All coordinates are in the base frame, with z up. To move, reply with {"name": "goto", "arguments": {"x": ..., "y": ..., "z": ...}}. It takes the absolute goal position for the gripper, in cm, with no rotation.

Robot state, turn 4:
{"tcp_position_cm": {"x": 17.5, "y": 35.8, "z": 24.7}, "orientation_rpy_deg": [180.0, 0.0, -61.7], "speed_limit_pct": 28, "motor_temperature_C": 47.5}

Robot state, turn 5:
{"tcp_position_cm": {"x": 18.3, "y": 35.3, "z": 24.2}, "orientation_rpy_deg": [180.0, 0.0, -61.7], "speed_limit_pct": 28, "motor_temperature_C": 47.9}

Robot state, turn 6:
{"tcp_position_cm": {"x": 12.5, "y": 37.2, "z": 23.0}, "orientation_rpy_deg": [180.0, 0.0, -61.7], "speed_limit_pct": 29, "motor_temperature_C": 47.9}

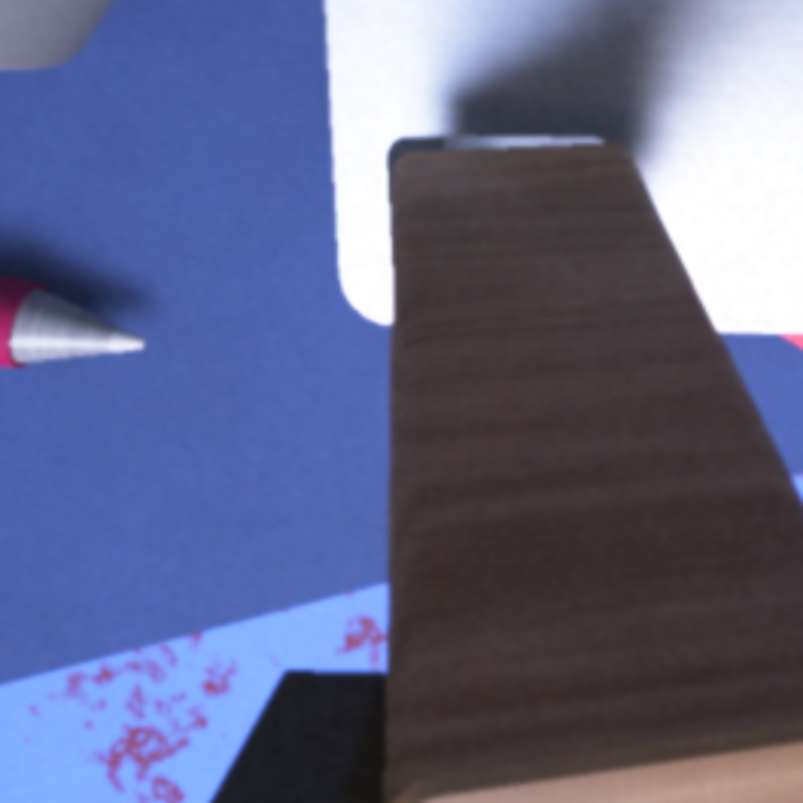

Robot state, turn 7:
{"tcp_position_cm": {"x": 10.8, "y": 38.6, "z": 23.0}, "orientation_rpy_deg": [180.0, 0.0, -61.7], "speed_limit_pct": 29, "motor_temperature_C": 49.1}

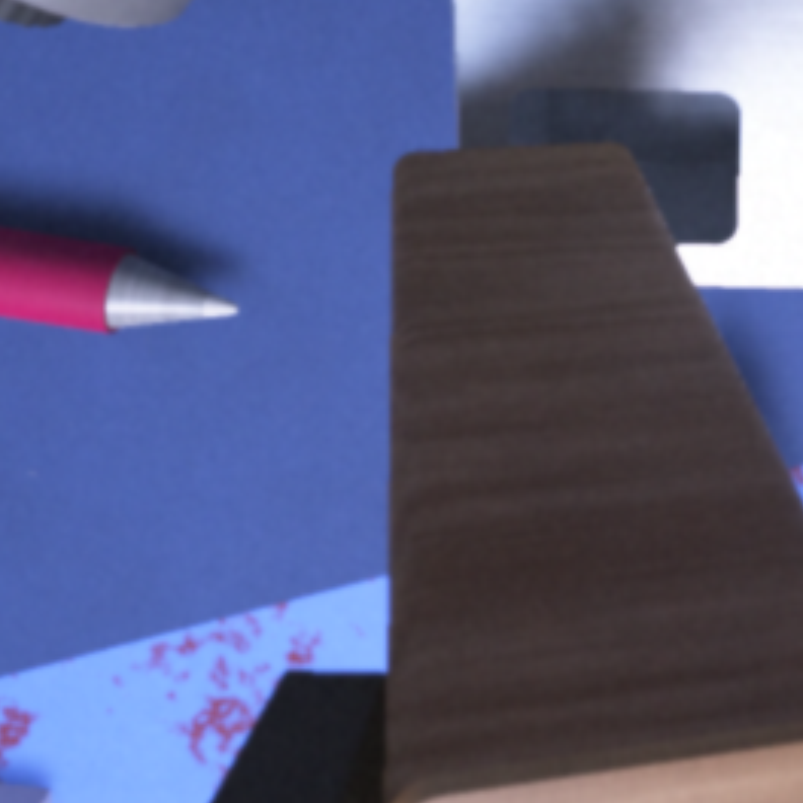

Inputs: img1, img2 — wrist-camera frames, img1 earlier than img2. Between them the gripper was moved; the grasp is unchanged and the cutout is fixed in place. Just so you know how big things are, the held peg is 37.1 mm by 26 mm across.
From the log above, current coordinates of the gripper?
{"x": 10.8, "y": 38.6, "z": 23.0}
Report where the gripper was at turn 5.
{"x": 18.3, "y": 35.3, "z": 24.2}
